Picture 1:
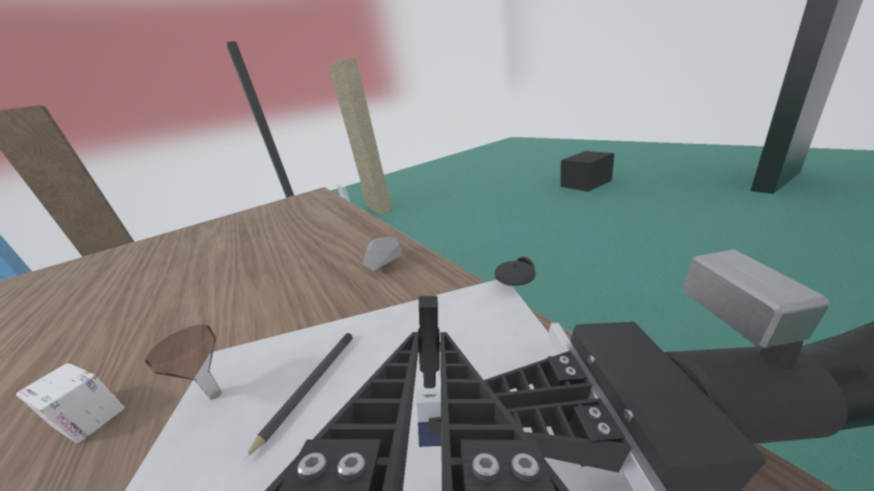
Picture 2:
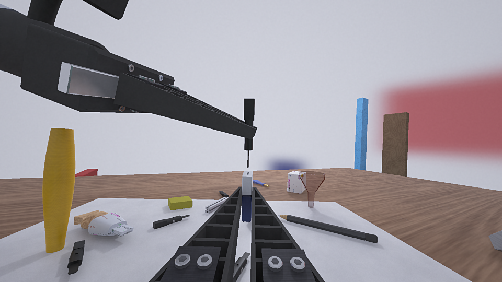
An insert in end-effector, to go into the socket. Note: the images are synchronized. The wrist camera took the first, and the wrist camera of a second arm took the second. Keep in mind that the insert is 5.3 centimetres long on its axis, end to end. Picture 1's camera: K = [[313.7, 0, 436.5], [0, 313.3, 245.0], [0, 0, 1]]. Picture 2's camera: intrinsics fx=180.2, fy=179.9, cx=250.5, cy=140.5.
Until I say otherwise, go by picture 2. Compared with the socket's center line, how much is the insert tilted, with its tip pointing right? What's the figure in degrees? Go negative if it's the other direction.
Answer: 0
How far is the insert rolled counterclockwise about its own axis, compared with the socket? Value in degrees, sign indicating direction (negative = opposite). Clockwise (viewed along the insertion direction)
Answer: 0
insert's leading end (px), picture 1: (429, 387)
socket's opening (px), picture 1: (430, 395)
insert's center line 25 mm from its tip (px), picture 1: (429, 350)
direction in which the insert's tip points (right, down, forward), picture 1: [0.00, 0.89, 0.46]
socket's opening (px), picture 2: (247, 173)
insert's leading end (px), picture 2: (248, 166)
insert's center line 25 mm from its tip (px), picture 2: (248, 135)
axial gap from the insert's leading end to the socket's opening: 5.6 mm
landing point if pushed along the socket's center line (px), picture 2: (248, 173)
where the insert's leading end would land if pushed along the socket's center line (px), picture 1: (430, 395)
